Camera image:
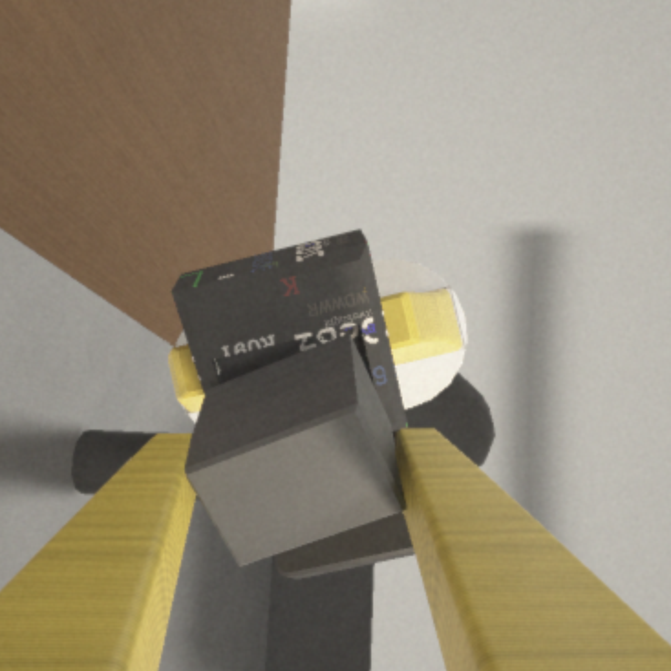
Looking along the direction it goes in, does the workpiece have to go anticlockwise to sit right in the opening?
No

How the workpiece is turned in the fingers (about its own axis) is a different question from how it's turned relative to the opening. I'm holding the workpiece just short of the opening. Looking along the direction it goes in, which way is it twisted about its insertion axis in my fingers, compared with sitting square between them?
Counterclockwise

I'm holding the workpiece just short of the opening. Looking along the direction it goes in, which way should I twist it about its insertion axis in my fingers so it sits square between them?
Clockwise

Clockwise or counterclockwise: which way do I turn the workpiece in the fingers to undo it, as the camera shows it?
clockwise

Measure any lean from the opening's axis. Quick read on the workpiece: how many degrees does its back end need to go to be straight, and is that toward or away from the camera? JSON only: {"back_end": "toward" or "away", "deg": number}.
{"back_end": "toward", "deg": 3}

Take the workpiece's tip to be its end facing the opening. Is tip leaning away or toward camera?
toward

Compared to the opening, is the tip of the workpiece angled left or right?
Right.
